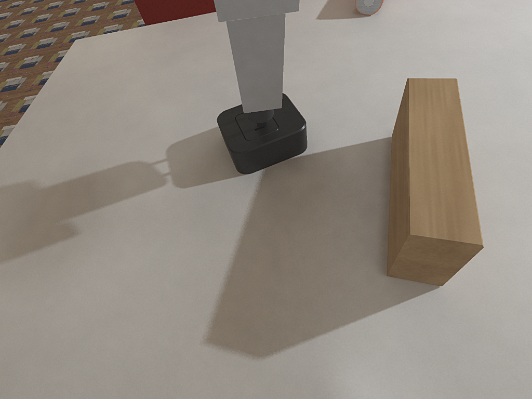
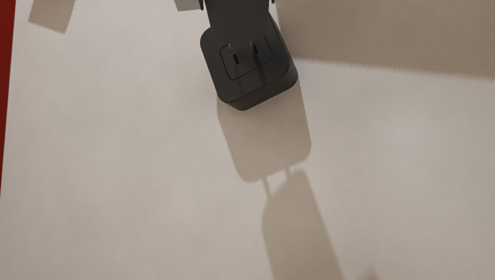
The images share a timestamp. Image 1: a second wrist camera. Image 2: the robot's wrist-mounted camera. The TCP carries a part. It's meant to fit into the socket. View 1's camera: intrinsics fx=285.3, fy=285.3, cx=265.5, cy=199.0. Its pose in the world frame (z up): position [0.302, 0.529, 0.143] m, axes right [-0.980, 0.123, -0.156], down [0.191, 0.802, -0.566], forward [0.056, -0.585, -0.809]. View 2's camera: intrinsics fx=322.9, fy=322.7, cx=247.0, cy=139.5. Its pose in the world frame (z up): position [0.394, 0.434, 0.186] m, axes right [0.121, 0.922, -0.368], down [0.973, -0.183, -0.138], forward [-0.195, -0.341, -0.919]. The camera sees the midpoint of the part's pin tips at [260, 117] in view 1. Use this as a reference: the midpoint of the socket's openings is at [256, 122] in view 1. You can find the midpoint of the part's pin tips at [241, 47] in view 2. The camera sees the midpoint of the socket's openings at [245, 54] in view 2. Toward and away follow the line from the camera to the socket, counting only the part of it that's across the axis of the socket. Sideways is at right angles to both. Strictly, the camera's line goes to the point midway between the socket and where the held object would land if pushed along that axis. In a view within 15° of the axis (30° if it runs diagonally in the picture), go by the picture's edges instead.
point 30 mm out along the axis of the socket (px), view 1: [246, 81]
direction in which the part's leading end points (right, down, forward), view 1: [0.03, 0.26, 0.96]
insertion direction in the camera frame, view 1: [0.16, 0.57, 0.81]
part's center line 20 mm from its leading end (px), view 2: [239, 26]
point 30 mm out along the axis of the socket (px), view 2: [222, 30]
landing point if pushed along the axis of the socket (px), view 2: [243, 49]
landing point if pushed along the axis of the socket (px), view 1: [261, 120]

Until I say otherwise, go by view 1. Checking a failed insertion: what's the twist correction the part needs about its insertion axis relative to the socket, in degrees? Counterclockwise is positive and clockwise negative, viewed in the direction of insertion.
15°

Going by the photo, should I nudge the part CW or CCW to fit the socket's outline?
Nudge it 15° CCW.

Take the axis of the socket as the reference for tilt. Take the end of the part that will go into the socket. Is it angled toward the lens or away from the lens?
Away from the lens

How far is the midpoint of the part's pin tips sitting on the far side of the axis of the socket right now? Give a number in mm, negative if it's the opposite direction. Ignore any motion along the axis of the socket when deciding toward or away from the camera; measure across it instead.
+0.8

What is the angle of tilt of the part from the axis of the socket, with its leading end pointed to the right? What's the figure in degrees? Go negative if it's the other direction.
-3
